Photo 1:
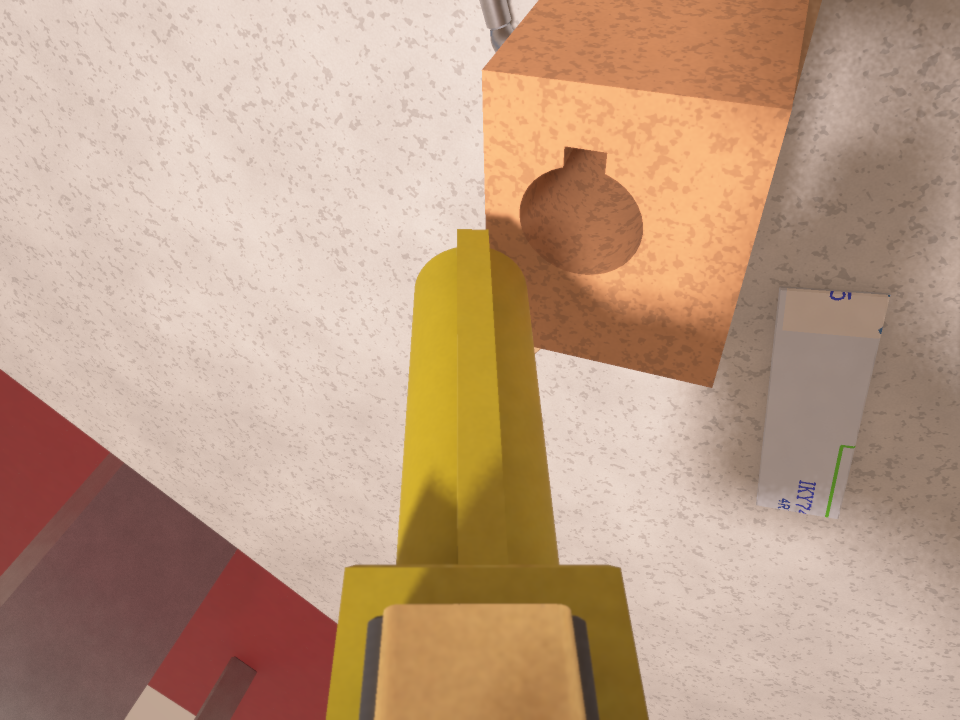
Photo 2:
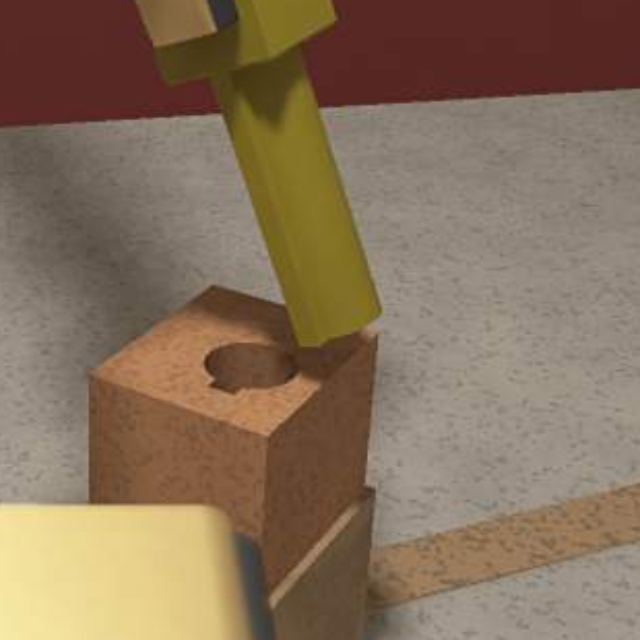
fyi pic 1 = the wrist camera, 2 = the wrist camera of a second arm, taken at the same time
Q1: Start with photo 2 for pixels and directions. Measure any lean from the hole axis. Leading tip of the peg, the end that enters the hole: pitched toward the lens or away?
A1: Toward the lens
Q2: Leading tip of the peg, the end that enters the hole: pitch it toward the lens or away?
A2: Away
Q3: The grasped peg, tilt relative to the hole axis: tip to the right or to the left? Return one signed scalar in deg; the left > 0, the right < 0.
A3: -21
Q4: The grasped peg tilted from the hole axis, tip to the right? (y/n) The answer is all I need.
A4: yes
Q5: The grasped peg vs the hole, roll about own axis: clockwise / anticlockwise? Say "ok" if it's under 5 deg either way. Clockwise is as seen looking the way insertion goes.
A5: ok
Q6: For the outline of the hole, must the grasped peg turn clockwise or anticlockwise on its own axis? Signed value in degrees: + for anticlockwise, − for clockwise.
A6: +3
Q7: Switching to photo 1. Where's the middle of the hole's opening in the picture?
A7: [579, 223]
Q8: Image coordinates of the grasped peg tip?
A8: [470, 293]
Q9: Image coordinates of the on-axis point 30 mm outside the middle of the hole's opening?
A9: [530, 329]
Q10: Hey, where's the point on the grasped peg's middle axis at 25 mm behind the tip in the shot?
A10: [472, 385]
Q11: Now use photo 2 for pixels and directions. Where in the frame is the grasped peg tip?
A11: [338, 320]
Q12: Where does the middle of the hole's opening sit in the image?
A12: [251, 365]
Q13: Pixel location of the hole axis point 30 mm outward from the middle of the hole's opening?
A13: [256, 253]
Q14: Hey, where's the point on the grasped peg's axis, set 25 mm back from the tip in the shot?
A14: [307, 225]
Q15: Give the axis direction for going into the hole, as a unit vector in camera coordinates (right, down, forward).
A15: [0.03, 0.92, 0.40]
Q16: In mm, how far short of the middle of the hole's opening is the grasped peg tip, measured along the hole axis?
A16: 12.5 mm
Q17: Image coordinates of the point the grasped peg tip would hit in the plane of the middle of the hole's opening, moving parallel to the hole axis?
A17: [334, 366]
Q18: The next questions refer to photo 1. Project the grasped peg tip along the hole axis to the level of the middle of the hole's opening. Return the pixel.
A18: [492, 254]
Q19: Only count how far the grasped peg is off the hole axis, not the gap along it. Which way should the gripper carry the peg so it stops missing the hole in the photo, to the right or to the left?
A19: It should carry it to the right.
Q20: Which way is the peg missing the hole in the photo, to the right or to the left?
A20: It's missing it to the left.
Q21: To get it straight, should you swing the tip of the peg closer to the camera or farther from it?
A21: closer
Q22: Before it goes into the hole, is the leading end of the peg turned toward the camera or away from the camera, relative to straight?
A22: away
